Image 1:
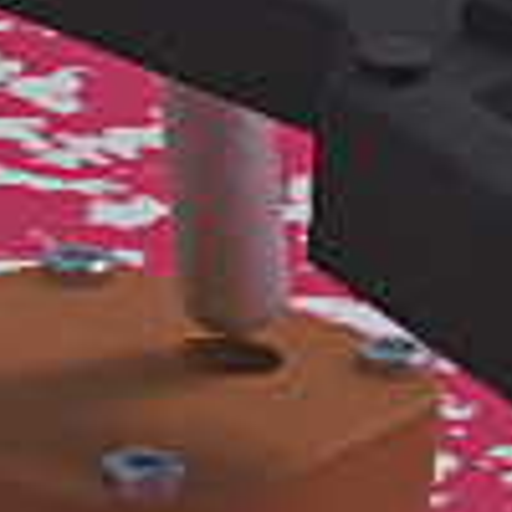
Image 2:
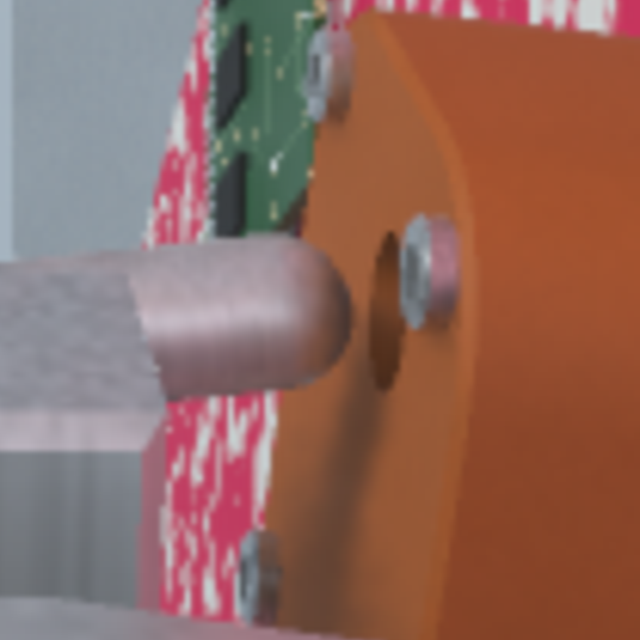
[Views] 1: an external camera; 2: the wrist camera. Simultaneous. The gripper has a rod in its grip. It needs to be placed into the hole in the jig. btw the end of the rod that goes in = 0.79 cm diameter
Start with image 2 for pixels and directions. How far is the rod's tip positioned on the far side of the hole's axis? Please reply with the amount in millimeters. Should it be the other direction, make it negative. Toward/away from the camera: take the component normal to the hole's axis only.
-1
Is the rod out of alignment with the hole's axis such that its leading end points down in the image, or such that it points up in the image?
up
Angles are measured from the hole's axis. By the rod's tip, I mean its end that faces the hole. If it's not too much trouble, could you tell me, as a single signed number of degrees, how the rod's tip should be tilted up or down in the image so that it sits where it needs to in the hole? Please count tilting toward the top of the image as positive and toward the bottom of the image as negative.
-12°
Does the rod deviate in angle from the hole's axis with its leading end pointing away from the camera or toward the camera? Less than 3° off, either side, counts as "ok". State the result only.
toward
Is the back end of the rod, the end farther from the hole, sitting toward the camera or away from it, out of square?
Away from it
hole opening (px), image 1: (226, 356)
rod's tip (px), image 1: (237, 329)
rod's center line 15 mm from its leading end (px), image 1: (219, 144)
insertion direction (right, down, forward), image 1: [-0.06, 0.92, 0.39]
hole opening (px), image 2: (387, 312)
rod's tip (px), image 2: (351, 303)
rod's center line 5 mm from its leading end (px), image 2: (254, 313)
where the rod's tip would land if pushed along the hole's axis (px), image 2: (390, 308)
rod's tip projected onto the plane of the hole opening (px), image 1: (235, 356)
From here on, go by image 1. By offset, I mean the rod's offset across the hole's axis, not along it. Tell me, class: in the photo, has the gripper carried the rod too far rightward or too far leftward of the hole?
It has carried it too far rightward.
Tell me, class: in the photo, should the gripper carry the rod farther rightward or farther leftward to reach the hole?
It should carry it farther leftward.
